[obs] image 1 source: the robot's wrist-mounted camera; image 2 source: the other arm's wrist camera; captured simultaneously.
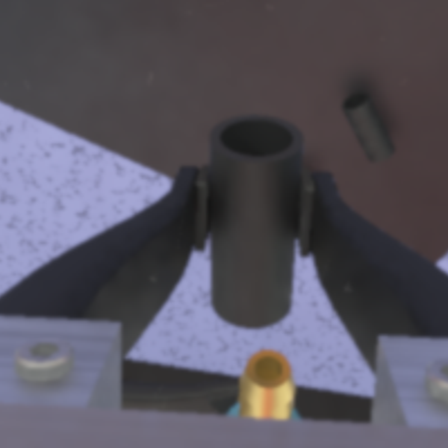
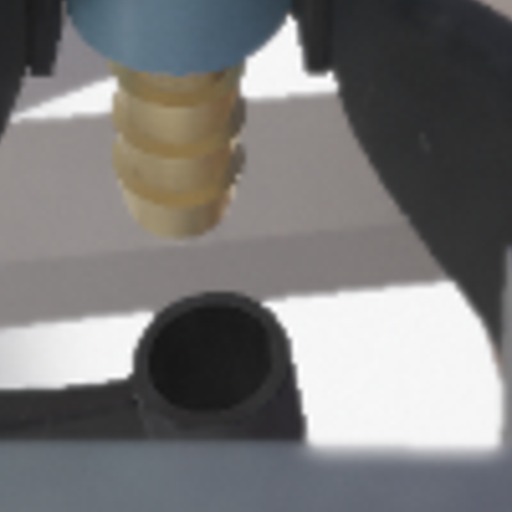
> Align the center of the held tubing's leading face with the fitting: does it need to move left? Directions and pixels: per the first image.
no

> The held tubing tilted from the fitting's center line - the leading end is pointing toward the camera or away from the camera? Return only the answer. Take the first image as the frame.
toward

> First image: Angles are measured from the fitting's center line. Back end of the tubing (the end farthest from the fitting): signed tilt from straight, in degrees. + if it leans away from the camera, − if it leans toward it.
9.4°

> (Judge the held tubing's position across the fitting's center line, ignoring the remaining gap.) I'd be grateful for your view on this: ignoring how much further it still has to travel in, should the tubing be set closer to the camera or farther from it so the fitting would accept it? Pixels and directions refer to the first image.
closer

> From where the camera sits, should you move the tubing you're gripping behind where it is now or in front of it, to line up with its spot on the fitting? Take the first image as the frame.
In front

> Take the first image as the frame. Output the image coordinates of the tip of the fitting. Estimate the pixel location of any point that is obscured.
(268, 368)

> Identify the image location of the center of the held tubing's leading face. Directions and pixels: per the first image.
(251, 300)

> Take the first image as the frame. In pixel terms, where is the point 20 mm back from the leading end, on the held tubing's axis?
(253, 223)

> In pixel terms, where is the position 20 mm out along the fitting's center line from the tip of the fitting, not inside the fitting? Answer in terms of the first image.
(272, 313)

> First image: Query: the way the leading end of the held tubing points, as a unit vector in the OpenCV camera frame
[0.00, 0.85, 0.53]

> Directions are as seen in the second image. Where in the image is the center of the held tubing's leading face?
(210, 357)

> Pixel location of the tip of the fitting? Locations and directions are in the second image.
(178, 199)

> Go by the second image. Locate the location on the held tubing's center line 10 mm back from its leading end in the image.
(224, 412)

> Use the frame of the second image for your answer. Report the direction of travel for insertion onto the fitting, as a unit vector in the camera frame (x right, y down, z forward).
[-0.01, -0.77, -0.64]

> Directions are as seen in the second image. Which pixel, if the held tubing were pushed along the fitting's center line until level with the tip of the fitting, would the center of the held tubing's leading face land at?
(212, 235)

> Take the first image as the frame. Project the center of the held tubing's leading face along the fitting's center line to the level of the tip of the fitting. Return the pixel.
(248, 354)
